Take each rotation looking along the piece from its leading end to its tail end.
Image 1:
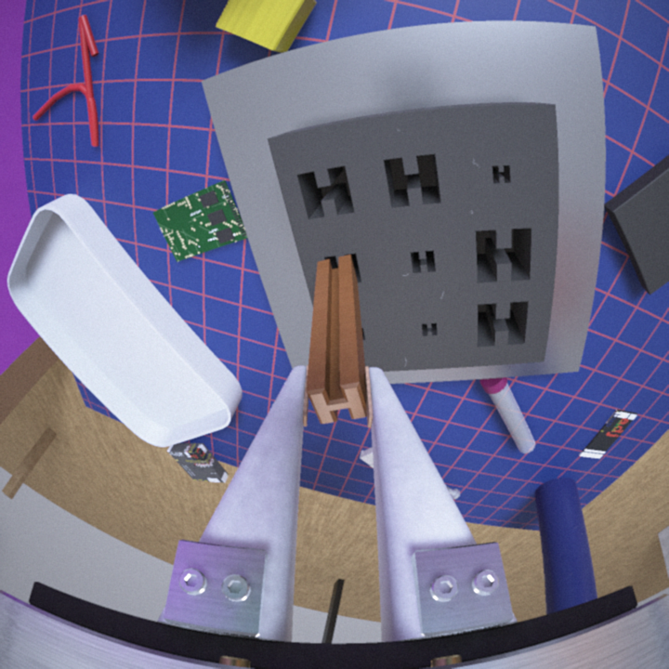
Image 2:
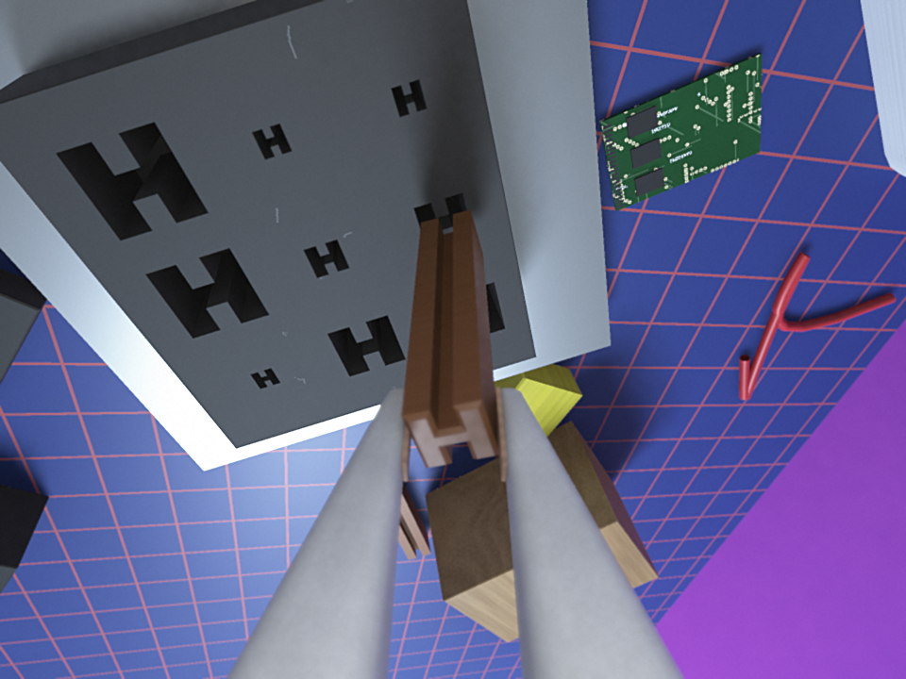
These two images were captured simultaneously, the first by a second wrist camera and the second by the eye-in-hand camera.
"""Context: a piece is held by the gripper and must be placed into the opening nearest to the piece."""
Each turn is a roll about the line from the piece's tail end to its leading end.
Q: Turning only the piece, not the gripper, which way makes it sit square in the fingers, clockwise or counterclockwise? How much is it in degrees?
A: Counterclockwise, 16°
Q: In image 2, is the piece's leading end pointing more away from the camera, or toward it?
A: Away
